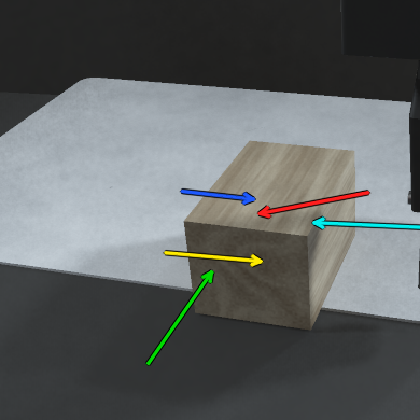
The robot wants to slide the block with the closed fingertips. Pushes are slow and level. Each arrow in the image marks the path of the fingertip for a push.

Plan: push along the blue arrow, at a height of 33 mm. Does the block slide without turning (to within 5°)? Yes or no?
Yes
